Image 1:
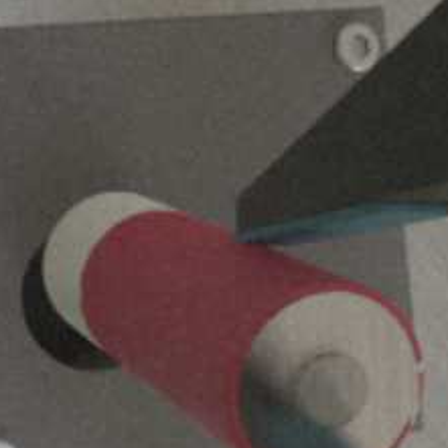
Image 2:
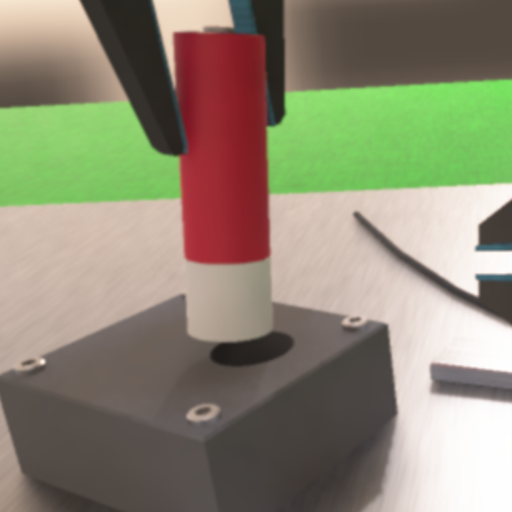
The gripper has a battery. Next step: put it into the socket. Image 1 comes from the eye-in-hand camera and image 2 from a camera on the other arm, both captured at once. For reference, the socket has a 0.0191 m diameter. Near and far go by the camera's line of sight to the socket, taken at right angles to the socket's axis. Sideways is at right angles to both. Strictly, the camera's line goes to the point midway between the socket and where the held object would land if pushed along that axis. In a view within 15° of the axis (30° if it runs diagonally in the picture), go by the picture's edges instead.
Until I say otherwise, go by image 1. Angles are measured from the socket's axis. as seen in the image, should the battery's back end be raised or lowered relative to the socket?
it should be raised.
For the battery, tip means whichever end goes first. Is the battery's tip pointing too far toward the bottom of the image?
No
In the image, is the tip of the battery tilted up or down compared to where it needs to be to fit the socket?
up
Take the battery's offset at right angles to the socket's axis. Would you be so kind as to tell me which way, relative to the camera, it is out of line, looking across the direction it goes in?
Away from the camera
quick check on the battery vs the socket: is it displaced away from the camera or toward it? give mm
away from the camera, 0.9 mm
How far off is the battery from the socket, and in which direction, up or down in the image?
4.1 mm up
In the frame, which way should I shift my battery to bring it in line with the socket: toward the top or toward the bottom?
bottom
